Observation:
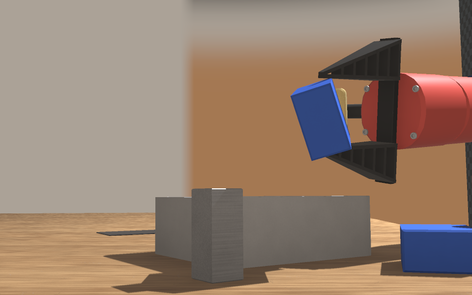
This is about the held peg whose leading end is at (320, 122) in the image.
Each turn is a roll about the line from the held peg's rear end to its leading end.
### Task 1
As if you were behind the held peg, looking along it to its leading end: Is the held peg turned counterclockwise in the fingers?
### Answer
No

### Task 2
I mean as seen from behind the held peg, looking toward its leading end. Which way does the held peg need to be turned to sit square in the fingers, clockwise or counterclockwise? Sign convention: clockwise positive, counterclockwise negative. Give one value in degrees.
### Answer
-18.8

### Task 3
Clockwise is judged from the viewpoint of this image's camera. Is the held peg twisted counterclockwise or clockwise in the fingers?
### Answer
Counterclockwise

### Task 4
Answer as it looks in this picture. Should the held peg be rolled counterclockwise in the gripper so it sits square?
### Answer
No
